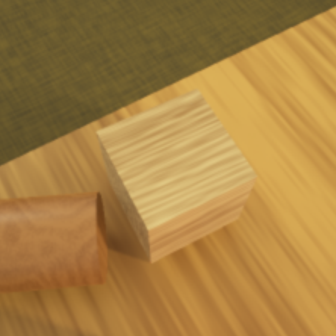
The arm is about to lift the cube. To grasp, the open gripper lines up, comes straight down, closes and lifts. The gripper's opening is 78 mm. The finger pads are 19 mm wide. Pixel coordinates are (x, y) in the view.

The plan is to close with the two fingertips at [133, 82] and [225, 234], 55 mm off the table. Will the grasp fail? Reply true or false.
true
